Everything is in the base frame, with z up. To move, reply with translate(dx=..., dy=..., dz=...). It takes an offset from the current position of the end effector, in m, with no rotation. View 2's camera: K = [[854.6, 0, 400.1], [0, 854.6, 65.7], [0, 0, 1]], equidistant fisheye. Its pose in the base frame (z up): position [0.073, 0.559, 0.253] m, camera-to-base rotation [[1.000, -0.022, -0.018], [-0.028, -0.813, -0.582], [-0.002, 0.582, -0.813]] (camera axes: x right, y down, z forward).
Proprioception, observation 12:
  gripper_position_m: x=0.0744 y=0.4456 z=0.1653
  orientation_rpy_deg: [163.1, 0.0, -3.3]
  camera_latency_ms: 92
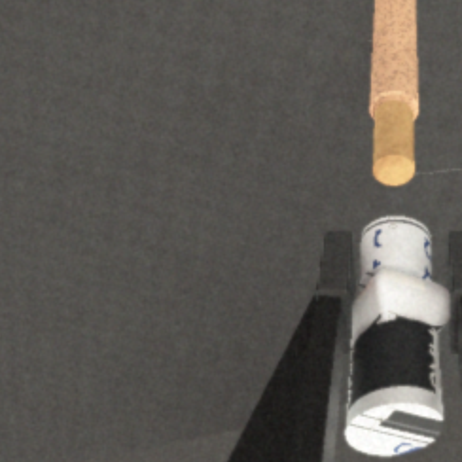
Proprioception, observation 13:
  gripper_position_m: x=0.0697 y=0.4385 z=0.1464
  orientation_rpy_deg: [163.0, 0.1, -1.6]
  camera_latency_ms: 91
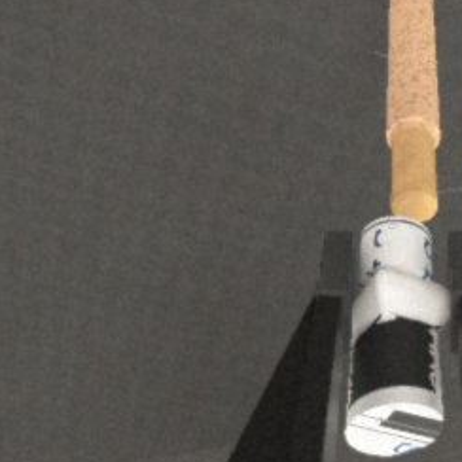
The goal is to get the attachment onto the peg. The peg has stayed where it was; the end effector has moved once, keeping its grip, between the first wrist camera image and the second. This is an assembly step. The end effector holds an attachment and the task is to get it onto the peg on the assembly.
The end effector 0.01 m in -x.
translate(dx=-0.0100, dy=0.0000, dz=0.0000)
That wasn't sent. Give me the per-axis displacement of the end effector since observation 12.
x=-0.0047 y=-0.0071 z=-0.0189
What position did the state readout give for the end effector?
x=0.0697 y=0.4385 z=0.1464
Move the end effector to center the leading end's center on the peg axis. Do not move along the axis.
translate(dx=0.0036, dy=0.0000, dz=0.0000)
